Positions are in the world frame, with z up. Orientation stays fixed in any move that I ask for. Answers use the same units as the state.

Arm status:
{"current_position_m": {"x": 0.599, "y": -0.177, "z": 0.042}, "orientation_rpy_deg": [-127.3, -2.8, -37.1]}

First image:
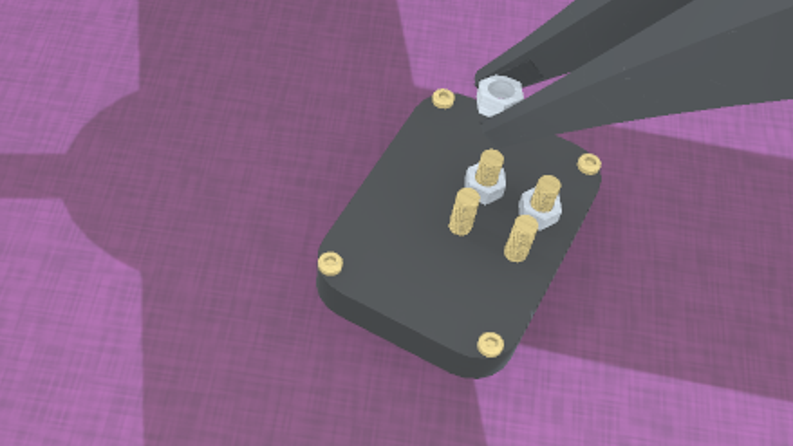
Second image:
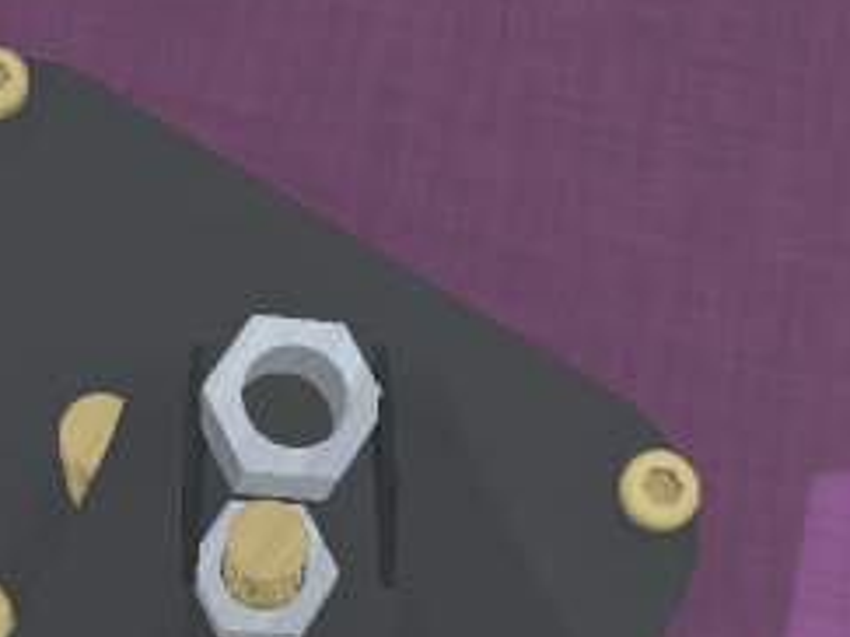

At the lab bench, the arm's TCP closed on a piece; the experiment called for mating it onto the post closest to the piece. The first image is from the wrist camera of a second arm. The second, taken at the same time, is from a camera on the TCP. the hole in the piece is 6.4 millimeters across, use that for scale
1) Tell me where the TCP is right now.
{"x": 0.599, "y": -0.177, "z": 0.042}
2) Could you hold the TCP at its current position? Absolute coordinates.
{"x": 0.599, "y": -0.177, "z": 0.042}
